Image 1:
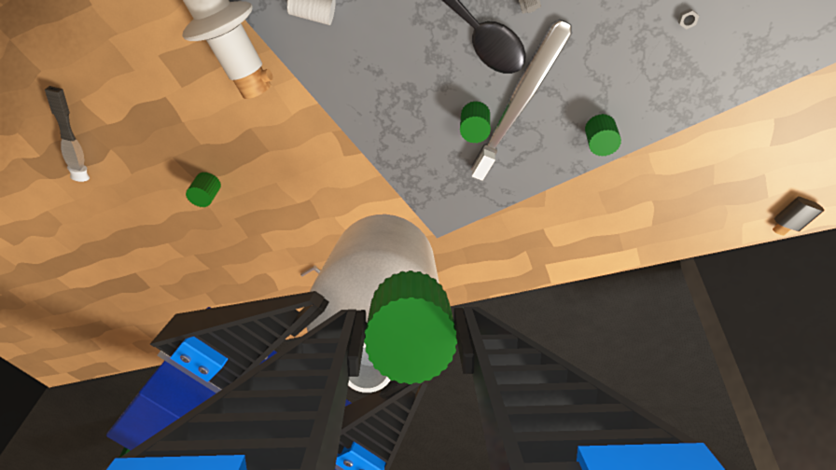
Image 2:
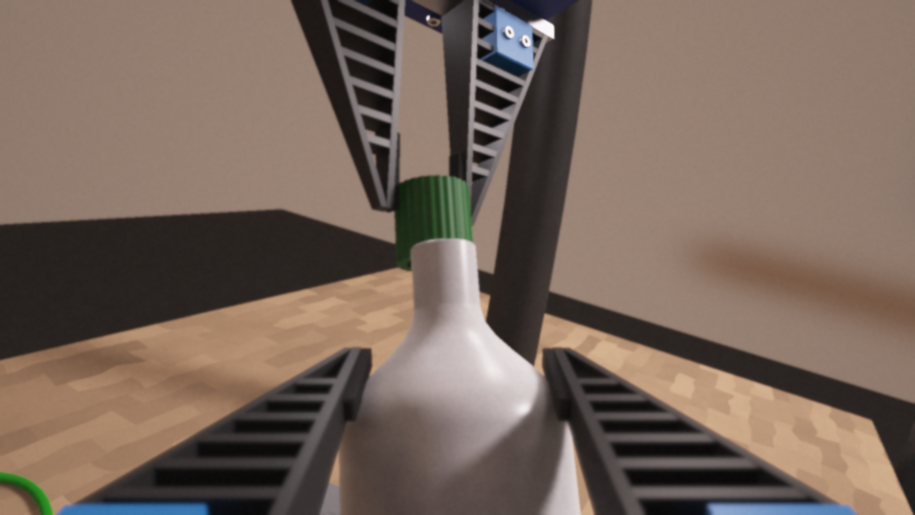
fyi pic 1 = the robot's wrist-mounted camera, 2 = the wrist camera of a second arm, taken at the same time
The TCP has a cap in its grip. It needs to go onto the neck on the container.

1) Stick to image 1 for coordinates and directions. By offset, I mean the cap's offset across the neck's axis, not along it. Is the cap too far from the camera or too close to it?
Too close to the camera, by 19.6 mm.

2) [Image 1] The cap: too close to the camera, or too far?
Too close

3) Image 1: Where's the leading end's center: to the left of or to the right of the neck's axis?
Right

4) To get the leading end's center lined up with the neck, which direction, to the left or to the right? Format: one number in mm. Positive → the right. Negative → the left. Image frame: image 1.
-10.5
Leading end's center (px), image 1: (410, 308)
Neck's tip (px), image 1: (366, 368)
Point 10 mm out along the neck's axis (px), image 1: (363, 386)
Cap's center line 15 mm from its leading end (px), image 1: (410, 330)
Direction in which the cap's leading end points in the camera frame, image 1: [-0.02, -0.22, 0.98]
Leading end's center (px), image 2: (435, 263)
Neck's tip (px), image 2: (443, 247)
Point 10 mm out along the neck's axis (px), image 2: (440, 207)
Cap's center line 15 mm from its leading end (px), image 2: (432, 211)
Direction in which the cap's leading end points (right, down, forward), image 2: [0.07, 0.96, -0.26]
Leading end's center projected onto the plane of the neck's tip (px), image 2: (435, 270)
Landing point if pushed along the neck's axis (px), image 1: (410, 305)
